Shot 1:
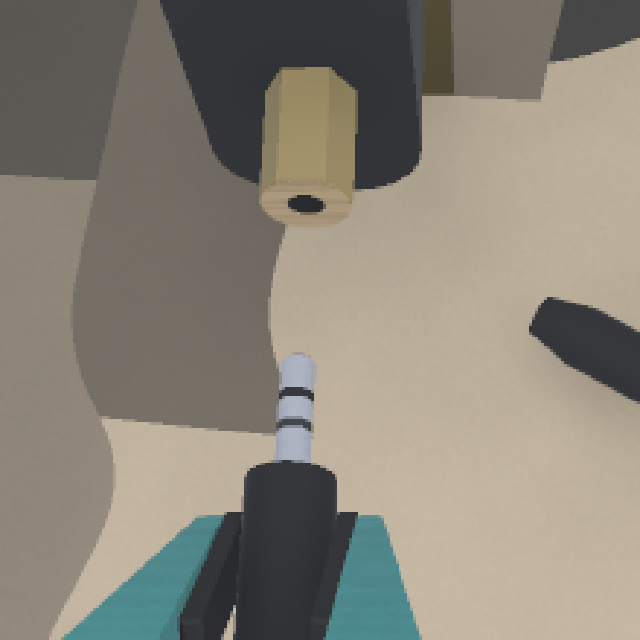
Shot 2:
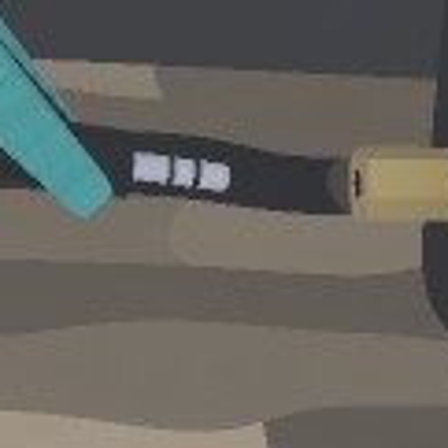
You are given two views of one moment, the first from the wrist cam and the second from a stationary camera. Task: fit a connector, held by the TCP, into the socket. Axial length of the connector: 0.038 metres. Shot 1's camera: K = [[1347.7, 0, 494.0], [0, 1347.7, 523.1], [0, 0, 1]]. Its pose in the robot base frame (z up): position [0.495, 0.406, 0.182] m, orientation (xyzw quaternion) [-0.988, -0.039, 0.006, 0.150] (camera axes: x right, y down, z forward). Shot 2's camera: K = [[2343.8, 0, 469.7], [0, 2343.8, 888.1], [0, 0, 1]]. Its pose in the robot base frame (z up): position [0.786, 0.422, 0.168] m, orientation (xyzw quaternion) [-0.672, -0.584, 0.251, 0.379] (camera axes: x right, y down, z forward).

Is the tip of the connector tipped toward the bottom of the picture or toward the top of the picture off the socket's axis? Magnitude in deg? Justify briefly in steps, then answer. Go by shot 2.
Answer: Tip at (227, 178)
10 mm back along its center line: (156, 168)
If it were straight, that would be at (155, 177)
The difference has a component of 9.4 px toward the top of the picture
At about 7.71 px/mm, that's 9.4 / 7.71 = 1.2 mm
Its back end leans asin(1.2 / 10) = 7° that way, so its tip points toward the bottom of the picture
=> down, 7°
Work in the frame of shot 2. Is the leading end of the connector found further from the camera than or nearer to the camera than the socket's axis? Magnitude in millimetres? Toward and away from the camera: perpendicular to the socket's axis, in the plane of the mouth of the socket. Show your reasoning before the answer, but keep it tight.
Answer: Shot 2: tip at (227, 178), socket at (357, 183)
Shot 1: tip at (298, 359), socket at (306, 204)
Let g be the gap along the axis, d the offset away from shot 2's camera, and s the offset downward in shot 2
s ≈ -0.6 mm
In shot 2 it looks 17.8 mm out along the axis: 0.97 g + 0.25 d = 17.8
In shot 1 it looks -0.1 mm across the axis (right is positive): -0.87 d + 0.48 s = -0.1
Solving: g = 18.4 mm, d = -0.2 mm
=> nearer, 0.2 mm
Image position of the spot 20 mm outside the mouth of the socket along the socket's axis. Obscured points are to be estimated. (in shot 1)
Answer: (298, 376)
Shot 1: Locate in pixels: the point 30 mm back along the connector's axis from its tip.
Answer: (282, 634)
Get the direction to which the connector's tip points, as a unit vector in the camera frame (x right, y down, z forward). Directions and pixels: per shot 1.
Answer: [-0.01, -0.91, 0.42]
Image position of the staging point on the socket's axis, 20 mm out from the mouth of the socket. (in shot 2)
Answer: (216, 183)
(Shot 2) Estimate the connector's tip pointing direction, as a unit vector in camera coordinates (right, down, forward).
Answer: [0.93, 0.02, 0.36]
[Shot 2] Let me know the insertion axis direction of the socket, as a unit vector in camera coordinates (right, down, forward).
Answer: [0.96, -0.08, 0.28]
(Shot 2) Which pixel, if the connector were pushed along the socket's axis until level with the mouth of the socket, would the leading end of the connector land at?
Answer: (358, 179)
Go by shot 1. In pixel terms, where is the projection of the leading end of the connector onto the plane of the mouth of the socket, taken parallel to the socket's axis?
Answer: (305, 201)
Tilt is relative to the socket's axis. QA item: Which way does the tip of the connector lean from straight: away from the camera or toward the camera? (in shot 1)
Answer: The tip leans 8° away from the camera.
